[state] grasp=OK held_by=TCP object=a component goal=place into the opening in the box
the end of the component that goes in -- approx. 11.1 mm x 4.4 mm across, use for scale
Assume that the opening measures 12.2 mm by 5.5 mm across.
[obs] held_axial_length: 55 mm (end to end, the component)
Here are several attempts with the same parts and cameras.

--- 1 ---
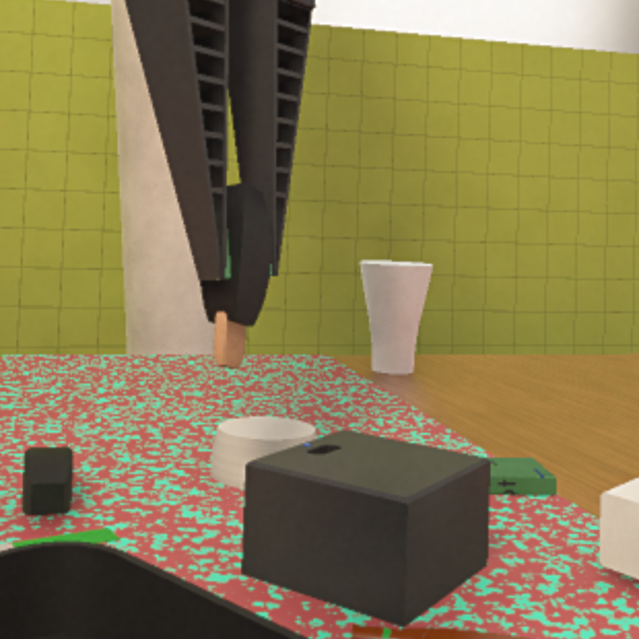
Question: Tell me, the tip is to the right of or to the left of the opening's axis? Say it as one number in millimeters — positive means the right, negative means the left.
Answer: -28.7
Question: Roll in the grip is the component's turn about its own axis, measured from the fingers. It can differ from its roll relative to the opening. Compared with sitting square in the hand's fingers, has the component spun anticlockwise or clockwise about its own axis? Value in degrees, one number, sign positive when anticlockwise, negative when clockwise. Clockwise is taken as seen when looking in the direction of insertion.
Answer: 1
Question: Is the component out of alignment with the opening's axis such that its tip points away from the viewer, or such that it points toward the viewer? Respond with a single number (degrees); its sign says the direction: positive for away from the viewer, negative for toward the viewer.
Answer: -18
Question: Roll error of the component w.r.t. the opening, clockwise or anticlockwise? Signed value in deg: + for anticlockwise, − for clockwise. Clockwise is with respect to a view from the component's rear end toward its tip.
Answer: 1
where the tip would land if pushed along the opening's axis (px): [224, 444]

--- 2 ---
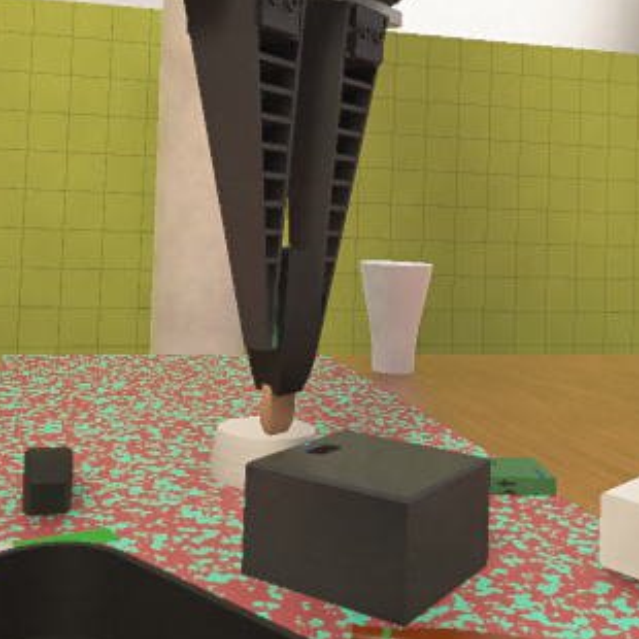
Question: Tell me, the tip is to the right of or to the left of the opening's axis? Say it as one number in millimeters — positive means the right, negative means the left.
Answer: -14.2
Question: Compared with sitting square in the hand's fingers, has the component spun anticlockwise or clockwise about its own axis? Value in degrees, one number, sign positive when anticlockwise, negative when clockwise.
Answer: -9
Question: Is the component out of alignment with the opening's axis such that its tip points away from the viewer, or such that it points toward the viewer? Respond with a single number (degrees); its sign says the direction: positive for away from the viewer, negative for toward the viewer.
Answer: 4
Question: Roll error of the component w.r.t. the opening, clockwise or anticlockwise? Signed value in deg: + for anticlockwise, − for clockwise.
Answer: -10
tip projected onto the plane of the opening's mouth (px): [275, 439]

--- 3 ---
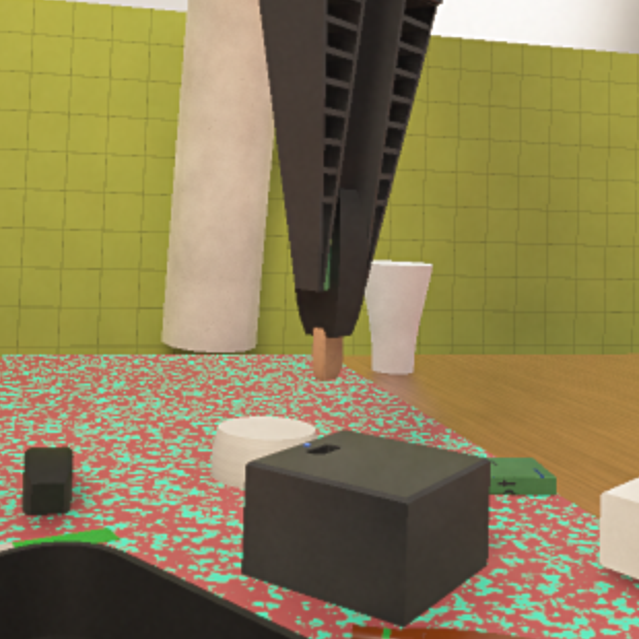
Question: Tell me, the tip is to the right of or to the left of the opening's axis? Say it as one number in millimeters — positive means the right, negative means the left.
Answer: 0.1
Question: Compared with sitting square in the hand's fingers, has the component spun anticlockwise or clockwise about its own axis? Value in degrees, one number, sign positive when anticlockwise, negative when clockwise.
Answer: 0
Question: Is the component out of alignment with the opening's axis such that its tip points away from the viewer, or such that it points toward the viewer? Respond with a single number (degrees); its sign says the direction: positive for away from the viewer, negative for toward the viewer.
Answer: 0
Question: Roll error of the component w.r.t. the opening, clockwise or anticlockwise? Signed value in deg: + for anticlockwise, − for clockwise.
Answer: 0
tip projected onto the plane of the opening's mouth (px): [324, 449]

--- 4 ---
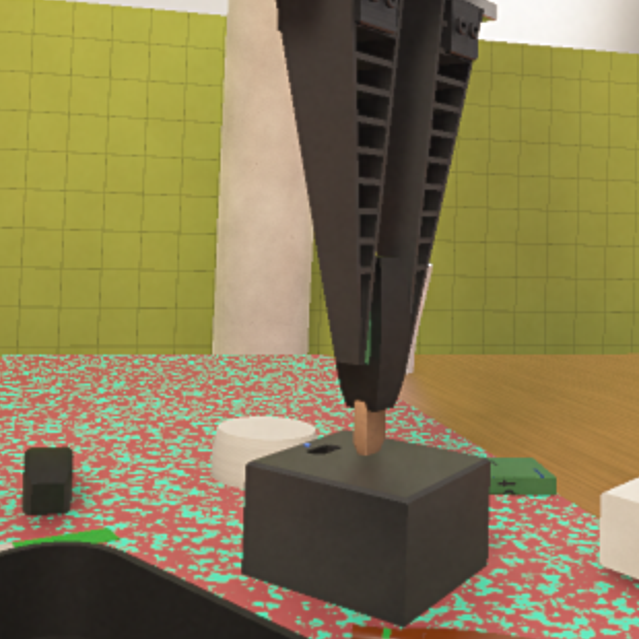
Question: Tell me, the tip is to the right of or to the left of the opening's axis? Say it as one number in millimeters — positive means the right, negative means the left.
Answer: 12.7
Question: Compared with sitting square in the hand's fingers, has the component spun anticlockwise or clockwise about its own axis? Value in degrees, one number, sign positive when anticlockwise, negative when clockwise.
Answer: 0
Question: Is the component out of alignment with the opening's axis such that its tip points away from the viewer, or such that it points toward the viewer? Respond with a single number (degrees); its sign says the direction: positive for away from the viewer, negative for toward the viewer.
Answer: 0
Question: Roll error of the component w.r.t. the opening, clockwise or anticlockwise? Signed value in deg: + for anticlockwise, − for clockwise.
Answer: -3
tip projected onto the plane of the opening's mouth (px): [368, 457]

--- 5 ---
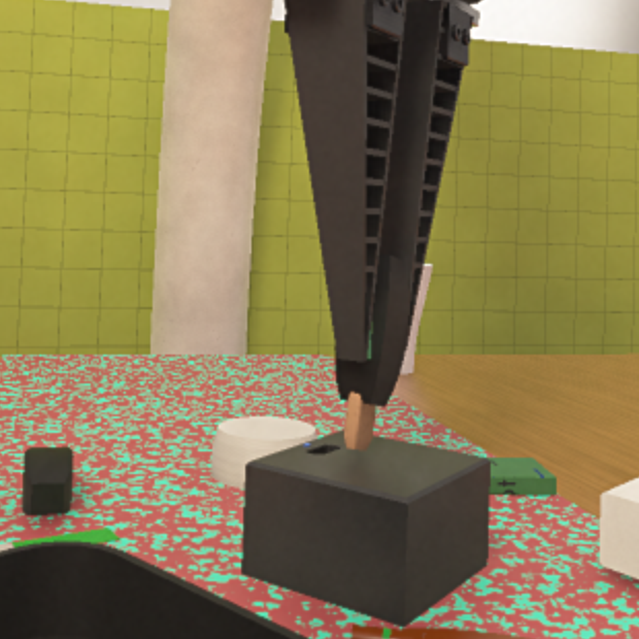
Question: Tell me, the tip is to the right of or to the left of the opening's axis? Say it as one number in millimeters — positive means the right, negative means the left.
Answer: 9.2
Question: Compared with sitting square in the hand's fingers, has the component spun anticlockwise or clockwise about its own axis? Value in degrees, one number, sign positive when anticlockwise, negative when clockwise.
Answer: 0
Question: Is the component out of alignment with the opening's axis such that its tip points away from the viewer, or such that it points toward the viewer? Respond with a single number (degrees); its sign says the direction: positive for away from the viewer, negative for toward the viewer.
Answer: -12
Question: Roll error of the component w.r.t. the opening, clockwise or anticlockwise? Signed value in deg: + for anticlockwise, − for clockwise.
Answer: 3
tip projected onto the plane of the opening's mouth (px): [356, 456]

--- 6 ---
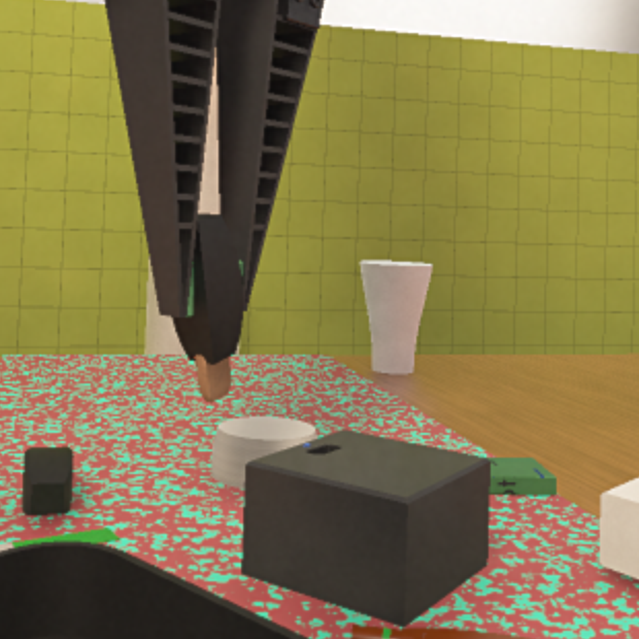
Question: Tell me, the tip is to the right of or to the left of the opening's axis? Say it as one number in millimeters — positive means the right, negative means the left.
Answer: -32.0
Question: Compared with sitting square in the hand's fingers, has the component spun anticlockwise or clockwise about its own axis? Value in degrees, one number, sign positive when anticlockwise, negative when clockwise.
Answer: 0
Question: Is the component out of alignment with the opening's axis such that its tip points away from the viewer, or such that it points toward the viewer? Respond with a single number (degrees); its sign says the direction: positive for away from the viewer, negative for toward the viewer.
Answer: 11
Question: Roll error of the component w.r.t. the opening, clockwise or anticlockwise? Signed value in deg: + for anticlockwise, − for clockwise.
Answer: -2
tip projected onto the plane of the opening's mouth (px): [215, 438]

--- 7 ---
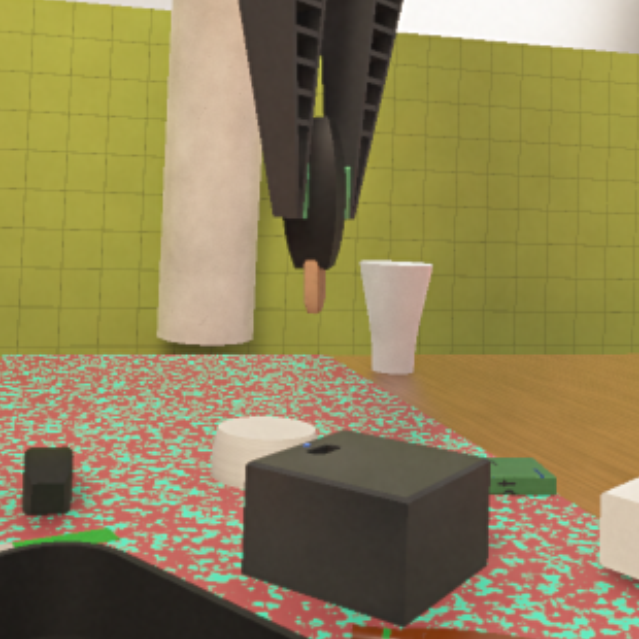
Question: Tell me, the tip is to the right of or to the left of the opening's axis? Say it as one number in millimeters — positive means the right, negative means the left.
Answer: -4.0
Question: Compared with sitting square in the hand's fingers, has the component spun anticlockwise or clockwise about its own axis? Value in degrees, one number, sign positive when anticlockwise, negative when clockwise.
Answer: 21
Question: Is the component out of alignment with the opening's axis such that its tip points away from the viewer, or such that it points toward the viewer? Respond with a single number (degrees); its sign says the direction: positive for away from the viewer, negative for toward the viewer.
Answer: 4
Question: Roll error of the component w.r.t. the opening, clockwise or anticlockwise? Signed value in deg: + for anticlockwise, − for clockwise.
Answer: 21
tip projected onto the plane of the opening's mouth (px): [309, 454]

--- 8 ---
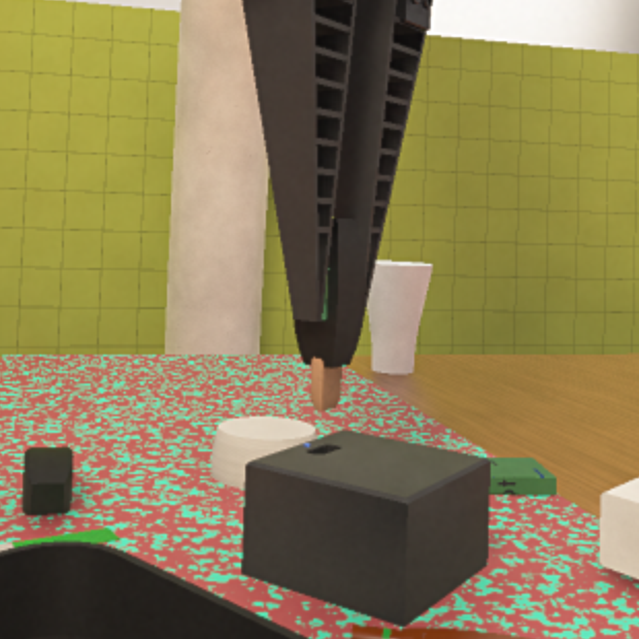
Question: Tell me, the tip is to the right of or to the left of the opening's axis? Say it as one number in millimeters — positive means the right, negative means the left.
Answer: 0.0
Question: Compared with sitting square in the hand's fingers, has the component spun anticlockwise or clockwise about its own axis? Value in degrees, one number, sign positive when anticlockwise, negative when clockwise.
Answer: 0
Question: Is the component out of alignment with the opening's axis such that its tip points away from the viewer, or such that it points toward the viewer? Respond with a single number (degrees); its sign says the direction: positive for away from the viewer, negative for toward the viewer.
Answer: 0
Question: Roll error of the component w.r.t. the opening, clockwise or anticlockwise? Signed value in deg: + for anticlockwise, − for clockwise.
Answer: 0
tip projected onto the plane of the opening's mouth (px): [324, 449]
